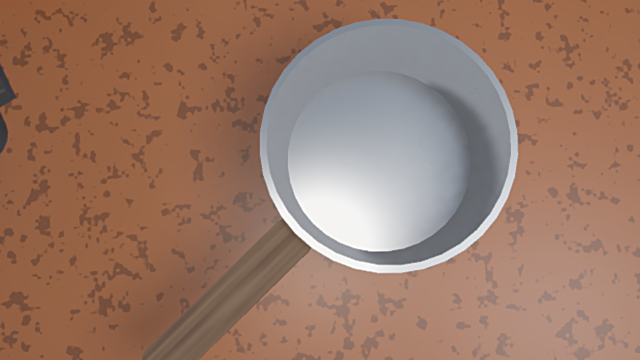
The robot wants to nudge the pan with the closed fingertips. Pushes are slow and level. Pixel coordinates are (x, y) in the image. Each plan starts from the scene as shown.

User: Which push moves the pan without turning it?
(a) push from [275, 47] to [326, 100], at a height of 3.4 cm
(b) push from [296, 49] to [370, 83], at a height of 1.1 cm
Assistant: (a)
